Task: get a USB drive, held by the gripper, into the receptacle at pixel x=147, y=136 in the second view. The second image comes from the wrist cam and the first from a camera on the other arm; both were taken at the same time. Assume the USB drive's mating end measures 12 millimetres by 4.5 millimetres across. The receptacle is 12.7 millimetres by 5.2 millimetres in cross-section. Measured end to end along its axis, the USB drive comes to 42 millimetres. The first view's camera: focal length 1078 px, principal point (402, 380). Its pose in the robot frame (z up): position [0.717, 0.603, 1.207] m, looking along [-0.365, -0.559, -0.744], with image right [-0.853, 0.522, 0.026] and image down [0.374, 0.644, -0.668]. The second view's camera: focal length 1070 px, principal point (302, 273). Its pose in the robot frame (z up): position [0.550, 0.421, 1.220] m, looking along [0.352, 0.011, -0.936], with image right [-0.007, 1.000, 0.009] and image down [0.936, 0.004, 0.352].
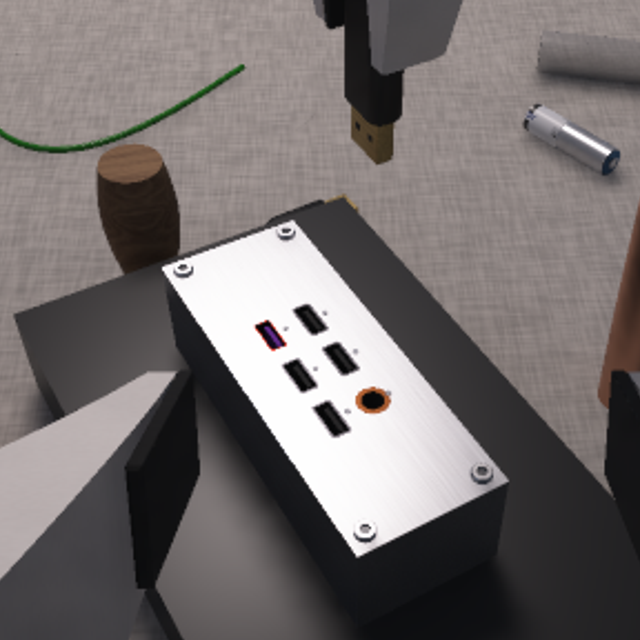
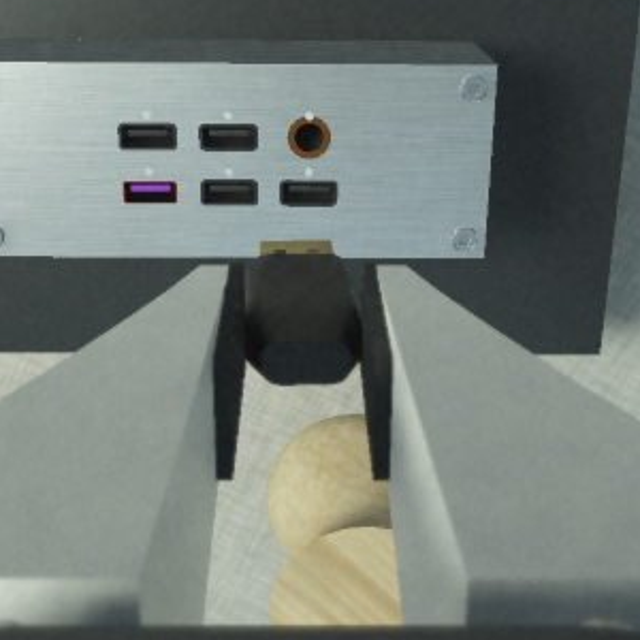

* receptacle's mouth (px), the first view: (310, 319)
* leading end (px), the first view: (371, 149)
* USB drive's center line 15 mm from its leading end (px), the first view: (373, 95)
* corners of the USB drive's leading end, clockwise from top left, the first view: (350, 138), (367, 132), (393, 160), (376, 166)
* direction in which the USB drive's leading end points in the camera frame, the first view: [-0.04, 0.65, 0.76]
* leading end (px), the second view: (295, 252)
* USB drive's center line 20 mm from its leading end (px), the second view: (299, 298)
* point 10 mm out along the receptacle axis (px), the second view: (142, 146)
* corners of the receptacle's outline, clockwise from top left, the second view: (120, 126), (173, 126), (174, 147), (121, 147)
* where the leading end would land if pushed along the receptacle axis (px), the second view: (294, 132)
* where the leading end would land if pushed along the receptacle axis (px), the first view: (370, 391)
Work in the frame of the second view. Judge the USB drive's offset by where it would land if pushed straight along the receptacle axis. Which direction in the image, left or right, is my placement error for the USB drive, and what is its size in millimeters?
Right, 35.4 mm
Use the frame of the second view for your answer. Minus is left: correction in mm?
-35.4 mm
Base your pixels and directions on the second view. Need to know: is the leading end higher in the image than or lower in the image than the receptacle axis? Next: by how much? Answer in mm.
0.9 mm higher
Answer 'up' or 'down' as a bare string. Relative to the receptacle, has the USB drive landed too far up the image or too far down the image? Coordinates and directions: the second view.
up
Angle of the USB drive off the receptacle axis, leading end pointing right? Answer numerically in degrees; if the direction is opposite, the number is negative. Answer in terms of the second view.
-2
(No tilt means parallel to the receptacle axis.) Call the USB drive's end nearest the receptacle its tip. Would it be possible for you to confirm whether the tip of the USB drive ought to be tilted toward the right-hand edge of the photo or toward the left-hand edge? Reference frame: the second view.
It ought to be tilted toward the right-hand edge.
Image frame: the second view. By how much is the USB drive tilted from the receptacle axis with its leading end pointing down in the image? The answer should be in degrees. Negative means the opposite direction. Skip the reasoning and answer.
0
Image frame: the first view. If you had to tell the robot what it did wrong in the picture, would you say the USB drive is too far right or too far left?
I'd say it's too far right.
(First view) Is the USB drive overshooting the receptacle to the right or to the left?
right
